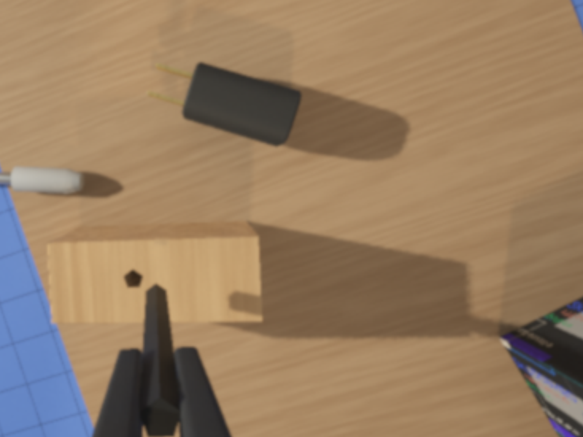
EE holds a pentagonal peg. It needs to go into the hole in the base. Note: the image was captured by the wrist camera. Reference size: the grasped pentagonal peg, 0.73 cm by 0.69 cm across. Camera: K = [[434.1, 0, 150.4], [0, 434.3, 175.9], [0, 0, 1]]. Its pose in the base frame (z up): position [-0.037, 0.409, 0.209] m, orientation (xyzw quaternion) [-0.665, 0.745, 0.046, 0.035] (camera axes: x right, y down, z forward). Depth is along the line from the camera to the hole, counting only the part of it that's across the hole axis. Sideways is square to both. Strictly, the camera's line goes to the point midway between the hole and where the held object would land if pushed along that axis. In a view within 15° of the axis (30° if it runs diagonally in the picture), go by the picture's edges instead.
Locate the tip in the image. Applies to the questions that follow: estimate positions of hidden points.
(156, 294)
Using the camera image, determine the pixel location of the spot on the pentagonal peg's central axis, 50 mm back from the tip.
(158, 354)
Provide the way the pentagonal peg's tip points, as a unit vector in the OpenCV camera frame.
[0.00, -0.01, 1.00]
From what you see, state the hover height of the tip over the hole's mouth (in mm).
13.3 mm
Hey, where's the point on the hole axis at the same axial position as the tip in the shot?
(127, 289)
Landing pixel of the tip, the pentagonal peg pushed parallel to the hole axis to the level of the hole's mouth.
(159, 283)
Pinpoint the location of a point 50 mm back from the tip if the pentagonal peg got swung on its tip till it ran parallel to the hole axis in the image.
(134, 356)
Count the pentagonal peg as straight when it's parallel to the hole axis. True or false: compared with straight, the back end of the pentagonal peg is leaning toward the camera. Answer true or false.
true
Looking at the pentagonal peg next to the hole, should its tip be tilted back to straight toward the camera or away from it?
Its tip should be tilted back toward the camera.
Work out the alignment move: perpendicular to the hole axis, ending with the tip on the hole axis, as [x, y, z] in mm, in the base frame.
[2.5, 9.9, 0.0]
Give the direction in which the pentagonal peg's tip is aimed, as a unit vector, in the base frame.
[0.00, 0.11, -0.99]
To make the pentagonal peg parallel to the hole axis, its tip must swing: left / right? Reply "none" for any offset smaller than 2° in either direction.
right
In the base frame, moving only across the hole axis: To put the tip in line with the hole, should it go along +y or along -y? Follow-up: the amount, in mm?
+y, 9.9 mm
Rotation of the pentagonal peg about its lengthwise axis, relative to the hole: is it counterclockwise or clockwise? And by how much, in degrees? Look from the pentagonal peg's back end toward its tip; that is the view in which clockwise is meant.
clockwise, 1°
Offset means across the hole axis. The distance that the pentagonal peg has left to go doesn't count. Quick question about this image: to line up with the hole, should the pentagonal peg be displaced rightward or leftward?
It should be displaced leftward.
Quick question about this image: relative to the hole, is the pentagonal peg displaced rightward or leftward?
It's displaced rightward.
